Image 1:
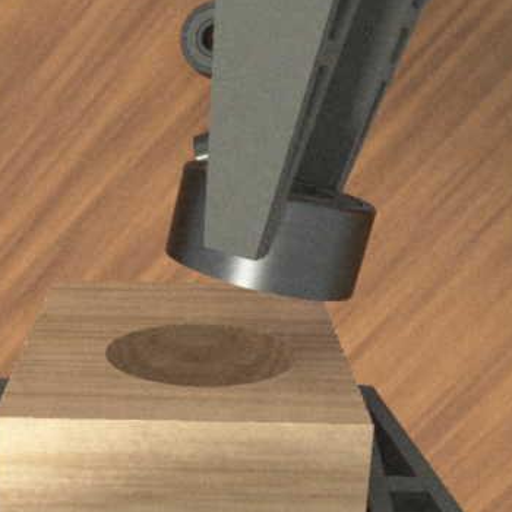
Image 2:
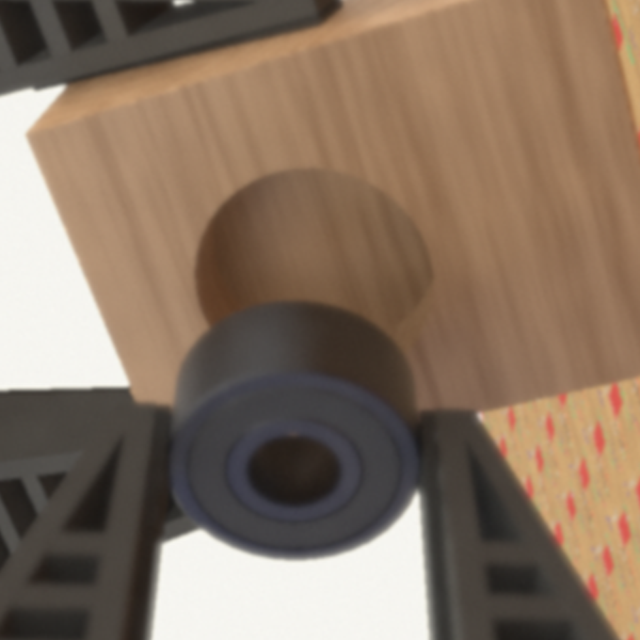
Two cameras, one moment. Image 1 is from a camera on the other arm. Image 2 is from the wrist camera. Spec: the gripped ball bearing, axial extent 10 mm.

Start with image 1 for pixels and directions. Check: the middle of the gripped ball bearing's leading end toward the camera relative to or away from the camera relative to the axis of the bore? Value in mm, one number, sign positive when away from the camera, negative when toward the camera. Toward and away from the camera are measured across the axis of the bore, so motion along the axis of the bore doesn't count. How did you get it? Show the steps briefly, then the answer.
Image 1: leading end at (258, 271), bore at (200, 352)
Image 2: leading end at (295, 400), bore at (312, 283)
Let g be the gap along the axis, d the offset away from image 1's camera, and s the offset to the right in image 1
s ≈ 6.3 mm
In image 1 it looks 9.3 mm out along the axis: 0.95 g + 0.33 d - 0.01 s = 9.3
In image 2 it looks 1.5 mm across the axis (right is positive): 0.86 d + 0.52 s = 1.5
Solving: g = 10.6 mm, d = -2.1 mm
Answer: -2.1
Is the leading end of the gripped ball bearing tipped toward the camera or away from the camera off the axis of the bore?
toward
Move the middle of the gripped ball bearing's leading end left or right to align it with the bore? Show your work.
Leading end at (258, 271), bore at (200, 352)
Gap along the axis ≈ 10.6 mm
Pushed straight in, it lands at (254, 360)
Its miss has a component of 54.6 px right
Scale that way ≈ 8.6 px/mm
Offset = 54.6 / 8.6 = 6.3 mm
Answer: left
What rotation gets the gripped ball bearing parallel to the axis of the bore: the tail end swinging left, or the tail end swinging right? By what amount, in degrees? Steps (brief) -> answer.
Leading end at (258, 271)
10 mm back along its center line: (281, 182)
If it were straight, that would be at (263, 180)
The difference has a component of 18.7 px right
At about 9.27 px/mm, that's 18.7 / 9.27 = 2.0 mm
Its tail end leans asin(2.0 / 10) = 12° that way, so its leading end points left
Answer: left, 12 deg
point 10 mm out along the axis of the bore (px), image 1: (202, 269)
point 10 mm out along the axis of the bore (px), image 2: (298, 329)
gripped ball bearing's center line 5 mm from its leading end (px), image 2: (294, 435)
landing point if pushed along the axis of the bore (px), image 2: (310, 347)
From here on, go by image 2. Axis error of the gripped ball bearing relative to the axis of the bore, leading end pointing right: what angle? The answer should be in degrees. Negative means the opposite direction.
-9
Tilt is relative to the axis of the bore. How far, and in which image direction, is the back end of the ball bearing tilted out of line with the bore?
9° to the right
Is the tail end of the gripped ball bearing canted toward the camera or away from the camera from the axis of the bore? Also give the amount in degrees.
away, 8 deg
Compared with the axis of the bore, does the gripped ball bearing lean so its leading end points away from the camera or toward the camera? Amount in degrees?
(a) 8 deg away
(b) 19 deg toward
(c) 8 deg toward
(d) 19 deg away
c
